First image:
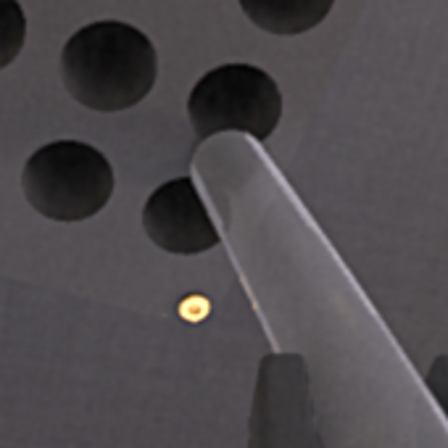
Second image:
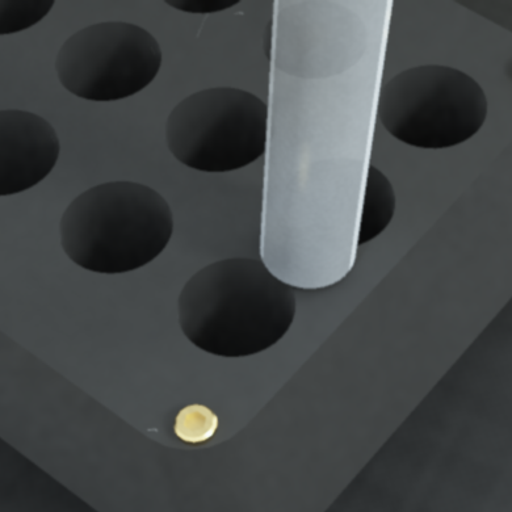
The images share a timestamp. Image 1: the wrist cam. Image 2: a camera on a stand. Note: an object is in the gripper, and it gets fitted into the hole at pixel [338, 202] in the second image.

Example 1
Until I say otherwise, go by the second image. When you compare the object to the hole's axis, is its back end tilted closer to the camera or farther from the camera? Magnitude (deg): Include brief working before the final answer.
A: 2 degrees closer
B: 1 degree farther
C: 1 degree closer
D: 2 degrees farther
If it were straight, the object would be seen about 36° from end-on
It's seen about 38° from end-on
Its back end leans 38 - 36 = 2° farther from the camera, so its leading end points closer to the camera
Answer: D
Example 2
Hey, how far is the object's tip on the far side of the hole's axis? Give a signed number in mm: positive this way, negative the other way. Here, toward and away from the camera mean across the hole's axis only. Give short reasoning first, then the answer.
The second image: leading end at [307, 253], hole at [338, 202]
The first image: leading end at [227, 164], hole at [235, 107]
Let g be the gap along the axis, d the offset away from the second image's camera, and s the offset to the right in the second image
s ≈ -5.3 mm
In the second image it looks -7.7 mm out along the axis: 0.61 g + 0.79 d + 0.01 s = -7.7
In the first image it looks 9.9 mm out along the axis: 0.4 g - 0.92 d - 0.02 s = 9.9
Solving: g = 0.8 mm, d = -10.3 mm
Answer: -10.3
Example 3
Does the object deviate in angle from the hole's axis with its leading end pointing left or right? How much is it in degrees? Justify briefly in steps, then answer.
Leading end at [307, 253]
30 mm back along its center line: [321, 118]
If it were straight, that would be at [296, 124]
The difference has a component of 24.5 px right
At about 7.31 px/mm, that's 24.5 / 7.31 = 3.4 mm
Its back end leans asin(3.4 / 30) = 7° that way, so its leading end points left
Answer: 7 degrees left
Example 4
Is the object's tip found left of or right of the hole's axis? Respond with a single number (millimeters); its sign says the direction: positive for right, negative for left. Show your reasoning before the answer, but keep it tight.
Leading end at [307, 253], hole at [338, 202]
Gap along the axis ≈ 0.9 mm
Pushed straight in, it lands at [307, 257]
Its miss has a component of 34.1 px left
Scale that way ≈ 6.38 px/mm
Offset = 34.1 / 6.38 = 5.3 mm
Answer: -5.3
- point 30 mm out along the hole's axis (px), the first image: [260, 178]
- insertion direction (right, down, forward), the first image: [-0.04, -0.63, 0.78]
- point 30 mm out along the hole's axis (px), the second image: [332, 70]
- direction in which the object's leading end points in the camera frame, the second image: [-0.08, 0.54, 0.84]
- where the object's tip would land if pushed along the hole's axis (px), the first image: [226, 162]
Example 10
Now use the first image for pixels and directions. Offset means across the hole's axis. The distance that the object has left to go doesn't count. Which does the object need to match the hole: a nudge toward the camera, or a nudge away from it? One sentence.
It needs a nudge toward the camera.
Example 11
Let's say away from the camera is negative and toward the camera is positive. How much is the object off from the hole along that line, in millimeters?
-10.6 mm
